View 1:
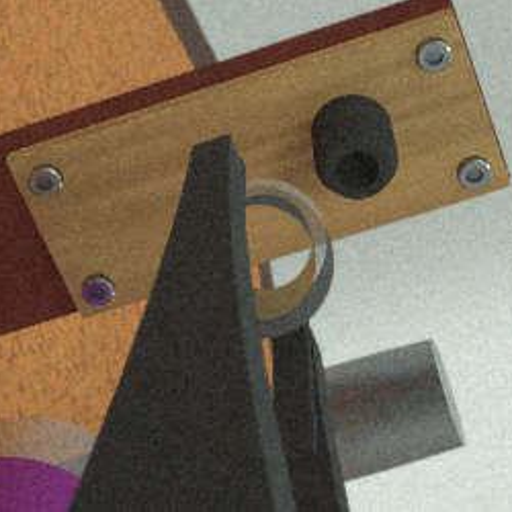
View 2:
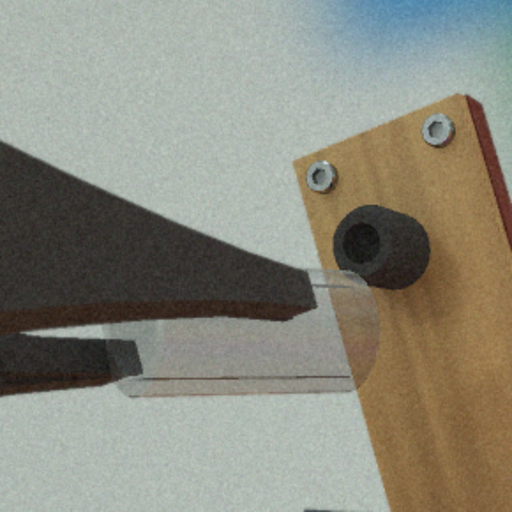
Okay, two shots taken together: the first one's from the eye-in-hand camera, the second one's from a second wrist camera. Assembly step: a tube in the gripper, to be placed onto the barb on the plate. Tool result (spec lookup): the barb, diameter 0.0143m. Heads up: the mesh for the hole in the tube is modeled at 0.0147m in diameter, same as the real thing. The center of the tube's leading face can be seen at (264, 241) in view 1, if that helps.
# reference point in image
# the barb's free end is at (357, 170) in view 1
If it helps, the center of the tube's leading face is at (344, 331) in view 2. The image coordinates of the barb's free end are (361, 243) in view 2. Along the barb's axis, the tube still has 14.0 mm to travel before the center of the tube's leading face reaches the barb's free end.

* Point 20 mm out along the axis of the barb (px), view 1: (367, 237)
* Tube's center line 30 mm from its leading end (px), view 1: (260, 258)
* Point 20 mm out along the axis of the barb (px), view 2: (304, 229)
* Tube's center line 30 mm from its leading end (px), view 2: (166, 328)
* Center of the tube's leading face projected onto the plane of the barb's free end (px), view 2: (382, 334)
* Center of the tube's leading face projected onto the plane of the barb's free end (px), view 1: (263, 194)

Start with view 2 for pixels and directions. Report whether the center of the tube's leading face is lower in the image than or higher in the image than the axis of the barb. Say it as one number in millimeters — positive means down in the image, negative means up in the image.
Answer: +14.9

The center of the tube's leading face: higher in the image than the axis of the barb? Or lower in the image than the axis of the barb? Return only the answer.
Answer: Lower

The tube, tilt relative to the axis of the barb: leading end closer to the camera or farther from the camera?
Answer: Closer

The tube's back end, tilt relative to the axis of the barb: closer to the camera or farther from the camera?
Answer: Farther

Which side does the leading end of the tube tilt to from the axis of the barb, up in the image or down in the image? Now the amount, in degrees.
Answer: Up, 5.0°

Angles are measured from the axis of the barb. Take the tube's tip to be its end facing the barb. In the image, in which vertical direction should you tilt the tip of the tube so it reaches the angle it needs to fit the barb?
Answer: Down

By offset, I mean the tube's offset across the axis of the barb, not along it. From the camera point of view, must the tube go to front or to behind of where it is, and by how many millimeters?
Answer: To behind, 6.5 mm

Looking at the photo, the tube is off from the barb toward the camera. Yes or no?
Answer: Yes

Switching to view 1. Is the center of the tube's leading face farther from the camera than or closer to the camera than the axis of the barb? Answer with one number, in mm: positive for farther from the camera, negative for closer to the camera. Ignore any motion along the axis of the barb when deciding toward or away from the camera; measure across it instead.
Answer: +3.3

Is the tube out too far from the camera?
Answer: Yes
